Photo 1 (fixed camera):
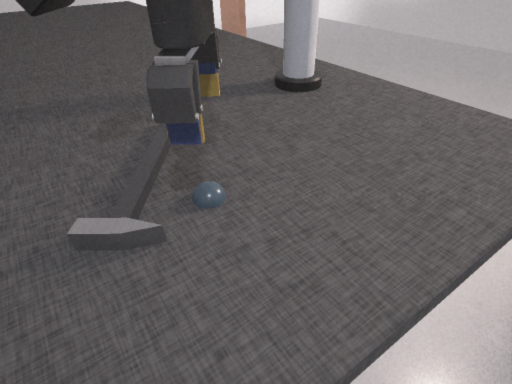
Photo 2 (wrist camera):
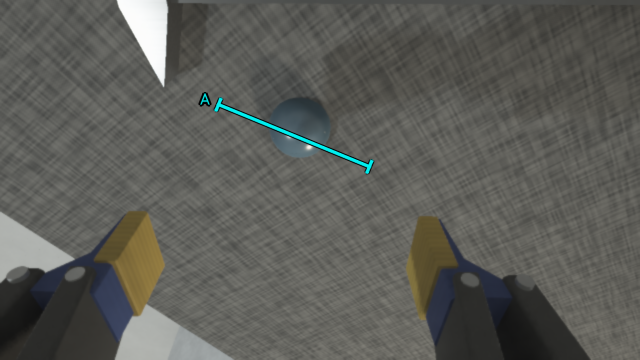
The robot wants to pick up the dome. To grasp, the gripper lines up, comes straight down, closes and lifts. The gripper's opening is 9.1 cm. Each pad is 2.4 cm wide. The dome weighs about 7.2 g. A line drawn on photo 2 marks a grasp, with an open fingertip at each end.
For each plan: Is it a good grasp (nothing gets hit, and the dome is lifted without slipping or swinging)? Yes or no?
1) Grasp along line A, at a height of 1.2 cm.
No
